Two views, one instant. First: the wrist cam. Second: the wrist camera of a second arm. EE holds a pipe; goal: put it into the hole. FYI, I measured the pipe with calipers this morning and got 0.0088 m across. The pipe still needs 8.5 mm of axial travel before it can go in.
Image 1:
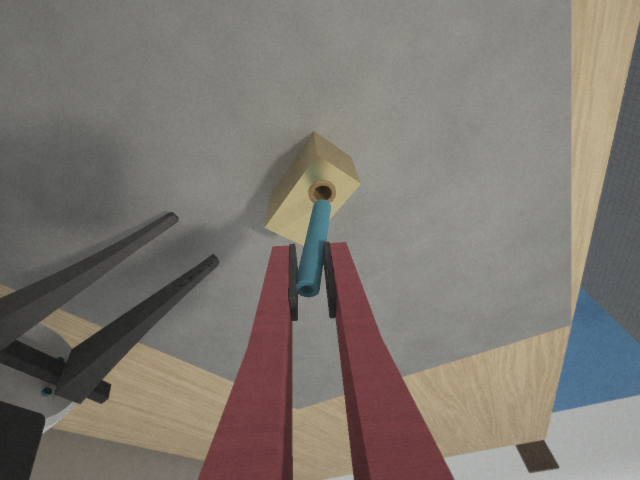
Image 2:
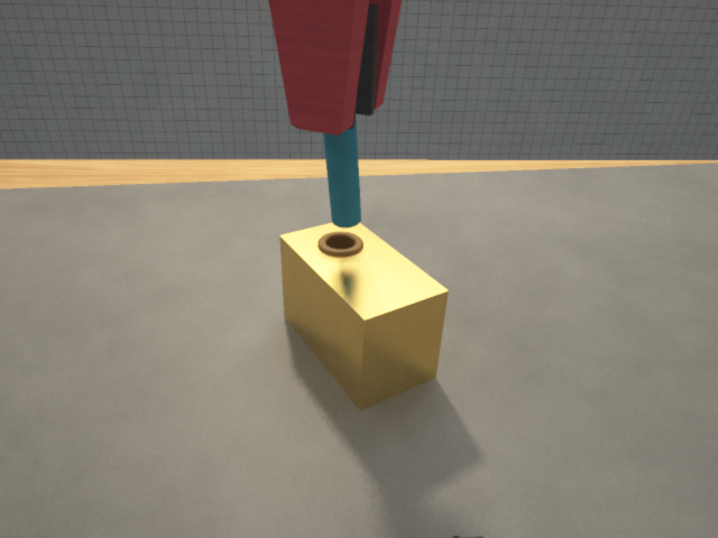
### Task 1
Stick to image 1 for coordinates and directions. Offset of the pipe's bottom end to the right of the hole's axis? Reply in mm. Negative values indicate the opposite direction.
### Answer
-1

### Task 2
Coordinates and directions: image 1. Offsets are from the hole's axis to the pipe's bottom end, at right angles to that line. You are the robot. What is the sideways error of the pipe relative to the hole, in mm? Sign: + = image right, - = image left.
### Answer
-1 mm

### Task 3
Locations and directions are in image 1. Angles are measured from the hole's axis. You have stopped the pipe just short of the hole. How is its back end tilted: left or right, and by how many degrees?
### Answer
Left, 10.1°

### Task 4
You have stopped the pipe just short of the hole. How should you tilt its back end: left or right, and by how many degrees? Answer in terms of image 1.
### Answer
Right, 10.1°

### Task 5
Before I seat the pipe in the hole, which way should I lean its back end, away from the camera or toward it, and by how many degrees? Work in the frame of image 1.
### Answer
Away from the camera, by 1.8 degrees.

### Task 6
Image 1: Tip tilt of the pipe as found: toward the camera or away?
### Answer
As found, the tip is tilted 1.8° away from the camera.

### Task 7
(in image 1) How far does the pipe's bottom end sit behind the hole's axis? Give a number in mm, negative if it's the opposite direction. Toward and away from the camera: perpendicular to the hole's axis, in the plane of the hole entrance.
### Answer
2

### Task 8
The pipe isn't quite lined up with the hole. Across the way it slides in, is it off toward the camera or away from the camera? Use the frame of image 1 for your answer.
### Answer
away
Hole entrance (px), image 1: [322, 194]
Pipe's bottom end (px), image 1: [322, 207]
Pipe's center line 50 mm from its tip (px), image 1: [307, 286]
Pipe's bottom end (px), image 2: [346, 219]
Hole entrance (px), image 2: [340, 241]
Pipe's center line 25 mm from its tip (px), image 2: [340, 142]
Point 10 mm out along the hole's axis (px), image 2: [341, 212]
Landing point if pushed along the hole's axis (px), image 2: [346, 244]
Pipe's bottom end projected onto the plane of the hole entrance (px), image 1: [320, 197]

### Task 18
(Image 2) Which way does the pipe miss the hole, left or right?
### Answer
right

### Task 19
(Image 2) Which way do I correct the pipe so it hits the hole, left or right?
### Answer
left
